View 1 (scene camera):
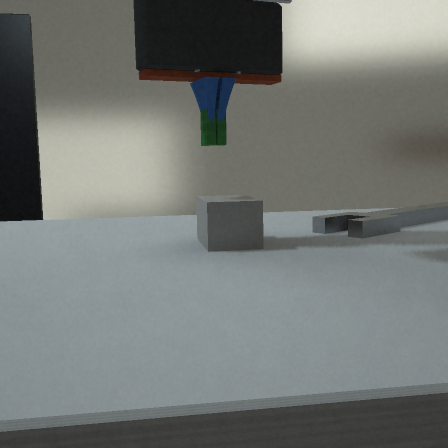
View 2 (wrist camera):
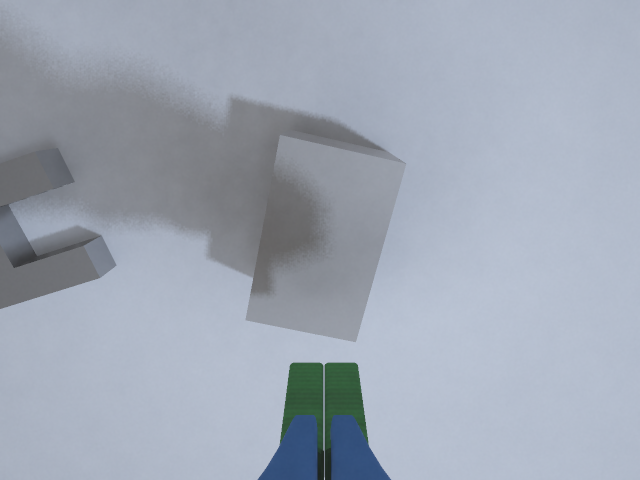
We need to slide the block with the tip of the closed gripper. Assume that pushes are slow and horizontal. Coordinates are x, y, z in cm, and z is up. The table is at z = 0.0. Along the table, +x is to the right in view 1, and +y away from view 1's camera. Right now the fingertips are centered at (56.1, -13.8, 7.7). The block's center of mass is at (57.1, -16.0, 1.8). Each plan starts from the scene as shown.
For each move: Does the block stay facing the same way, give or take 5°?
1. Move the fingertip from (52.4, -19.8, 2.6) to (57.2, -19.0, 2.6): No
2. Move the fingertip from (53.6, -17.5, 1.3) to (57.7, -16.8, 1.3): No
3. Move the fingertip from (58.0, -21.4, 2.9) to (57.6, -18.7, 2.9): Yes
